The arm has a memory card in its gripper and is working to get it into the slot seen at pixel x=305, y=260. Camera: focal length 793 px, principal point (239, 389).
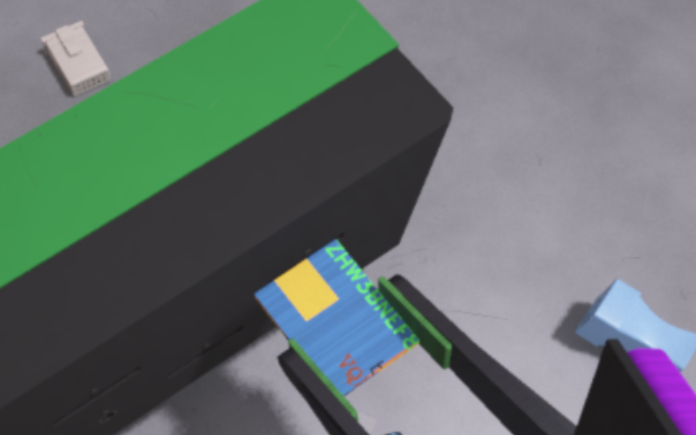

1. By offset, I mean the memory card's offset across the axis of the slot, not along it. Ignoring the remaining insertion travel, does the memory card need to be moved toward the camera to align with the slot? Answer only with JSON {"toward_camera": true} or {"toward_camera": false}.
{"toward_camera": false}
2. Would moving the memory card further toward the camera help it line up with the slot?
No
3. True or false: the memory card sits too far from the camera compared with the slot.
False
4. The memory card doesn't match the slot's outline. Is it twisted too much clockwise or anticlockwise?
anticlockwise
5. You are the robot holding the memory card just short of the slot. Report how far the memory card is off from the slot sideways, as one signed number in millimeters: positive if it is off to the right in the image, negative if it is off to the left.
-3 mm
